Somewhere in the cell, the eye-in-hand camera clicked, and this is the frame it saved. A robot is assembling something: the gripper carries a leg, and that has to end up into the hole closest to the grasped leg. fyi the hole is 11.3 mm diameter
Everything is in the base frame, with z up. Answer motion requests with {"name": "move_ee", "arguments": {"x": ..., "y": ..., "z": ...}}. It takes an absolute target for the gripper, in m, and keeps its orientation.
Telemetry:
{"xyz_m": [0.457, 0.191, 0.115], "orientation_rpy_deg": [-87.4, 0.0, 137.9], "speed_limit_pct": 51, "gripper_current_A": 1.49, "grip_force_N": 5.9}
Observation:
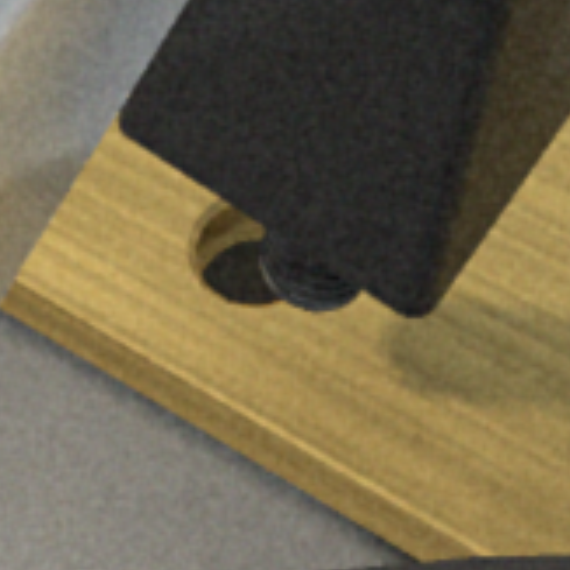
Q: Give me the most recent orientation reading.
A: [-87.4, 0.0, 137.9]

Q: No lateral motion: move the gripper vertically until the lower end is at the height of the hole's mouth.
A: {"name": "move_ee", "arguments": {"x": 0.457, "y": 0.191, "z": 0.106}}

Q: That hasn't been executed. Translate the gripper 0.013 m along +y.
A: {"name": "move_ee", "arguments": {"x": 0.457, "y": 0.204, "z": 0.115}}
